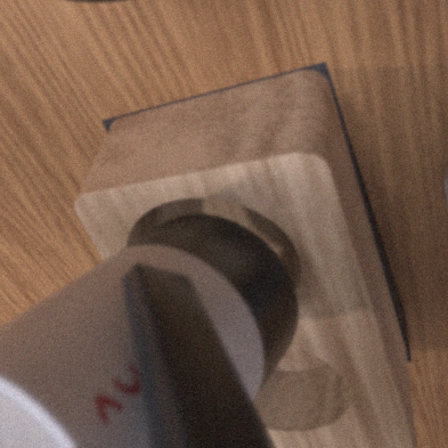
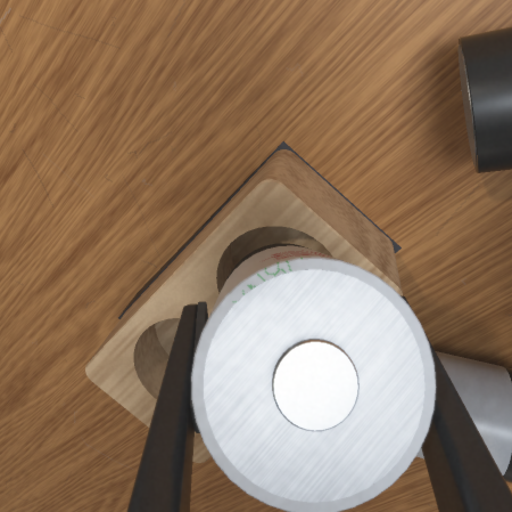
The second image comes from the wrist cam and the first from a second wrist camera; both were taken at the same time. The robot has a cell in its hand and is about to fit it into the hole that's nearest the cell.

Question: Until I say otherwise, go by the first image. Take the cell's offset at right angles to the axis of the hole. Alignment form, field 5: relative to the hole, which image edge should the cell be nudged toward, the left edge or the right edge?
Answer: Left edge

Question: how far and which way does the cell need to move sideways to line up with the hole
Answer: 1.4 mm left

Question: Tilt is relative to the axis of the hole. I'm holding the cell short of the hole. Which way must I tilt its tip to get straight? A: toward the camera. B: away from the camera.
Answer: A

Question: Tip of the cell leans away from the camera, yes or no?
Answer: Yes

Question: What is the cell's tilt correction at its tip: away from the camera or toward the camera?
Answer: The tip needs 20° toward the camera.

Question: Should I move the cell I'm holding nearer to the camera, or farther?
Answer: I should move it farther.

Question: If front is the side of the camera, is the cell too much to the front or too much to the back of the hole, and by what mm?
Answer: Too much to the front, 2.4 mm.

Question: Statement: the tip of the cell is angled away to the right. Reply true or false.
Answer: true

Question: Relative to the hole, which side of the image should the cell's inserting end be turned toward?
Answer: Left
